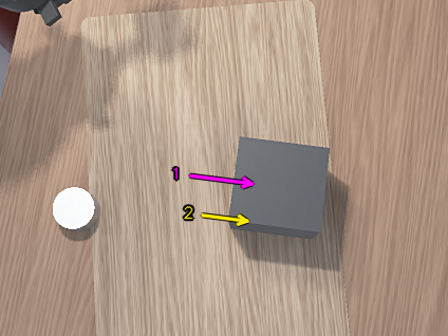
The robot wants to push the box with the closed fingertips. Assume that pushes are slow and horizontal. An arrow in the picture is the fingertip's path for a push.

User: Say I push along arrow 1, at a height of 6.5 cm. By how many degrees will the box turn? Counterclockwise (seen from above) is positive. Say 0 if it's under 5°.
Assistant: 0
